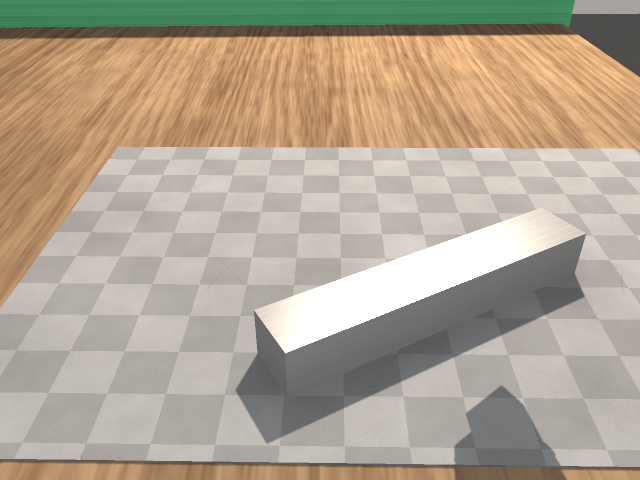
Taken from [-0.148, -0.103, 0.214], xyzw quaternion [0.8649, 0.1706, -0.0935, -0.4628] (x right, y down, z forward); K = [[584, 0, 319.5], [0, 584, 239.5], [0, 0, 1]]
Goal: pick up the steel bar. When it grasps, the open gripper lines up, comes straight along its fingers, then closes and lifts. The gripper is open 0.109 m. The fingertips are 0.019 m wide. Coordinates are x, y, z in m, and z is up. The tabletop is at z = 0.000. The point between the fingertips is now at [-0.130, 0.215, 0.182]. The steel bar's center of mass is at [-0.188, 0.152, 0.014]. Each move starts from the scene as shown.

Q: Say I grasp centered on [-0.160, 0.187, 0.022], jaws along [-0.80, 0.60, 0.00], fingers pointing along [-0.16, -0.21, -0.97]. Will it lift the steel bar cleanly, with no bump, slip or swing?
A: No

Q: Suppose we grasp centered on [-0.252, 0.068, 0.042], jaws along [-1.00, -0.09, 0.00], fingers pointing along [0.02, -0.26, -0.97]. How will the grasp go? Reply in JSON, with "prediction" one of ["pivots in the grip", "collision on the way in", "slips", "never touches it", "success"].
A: {"prediction": "never touches it"}

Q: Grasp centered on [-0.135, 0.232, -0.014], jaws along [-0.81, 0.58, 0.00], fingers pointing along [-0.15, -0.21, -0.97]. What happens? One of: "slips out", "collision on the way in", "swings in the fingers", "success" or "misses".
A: collision on the way in

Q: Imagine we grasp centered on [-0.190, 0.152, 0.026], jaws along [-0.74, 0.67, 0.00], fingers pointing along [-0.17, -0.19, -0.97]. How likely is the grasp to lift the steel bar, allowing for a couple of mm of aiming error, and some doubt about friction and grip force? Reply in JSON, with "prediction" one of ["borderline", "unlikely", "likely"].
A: {"prediction": "borderline"}

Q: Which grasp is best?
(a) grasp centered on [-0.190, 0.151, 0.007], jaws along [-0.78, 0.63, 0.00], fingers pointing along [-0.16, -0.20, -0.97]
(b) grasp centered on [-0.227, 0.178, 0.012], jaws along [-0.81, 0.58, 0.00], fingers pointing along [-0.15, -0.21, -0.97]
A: (a)

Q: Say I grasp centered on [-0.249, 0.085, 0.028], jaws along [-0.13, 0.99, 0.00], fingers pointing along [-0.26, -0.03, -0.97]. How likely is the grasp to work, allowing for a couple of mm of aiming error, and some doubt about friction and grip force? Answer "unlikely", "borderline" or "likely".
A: unlikely

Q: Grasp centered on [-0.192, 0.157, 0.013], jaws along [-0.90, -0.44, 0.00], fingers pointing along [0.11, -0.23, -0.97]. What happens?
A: A finger hits the steel bar on the way in.

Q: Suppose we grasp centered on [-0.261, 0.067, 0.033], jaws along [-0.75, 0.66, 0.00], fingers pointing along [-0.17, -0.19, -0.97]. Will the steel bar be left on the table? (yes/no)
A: yes

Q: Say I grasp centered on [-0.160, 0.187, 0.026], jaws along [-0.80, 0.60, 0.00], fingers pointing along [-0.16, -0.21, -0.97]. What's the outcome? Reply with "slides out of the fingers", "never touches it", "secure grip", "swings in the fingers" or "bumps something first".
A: swings in the fingers
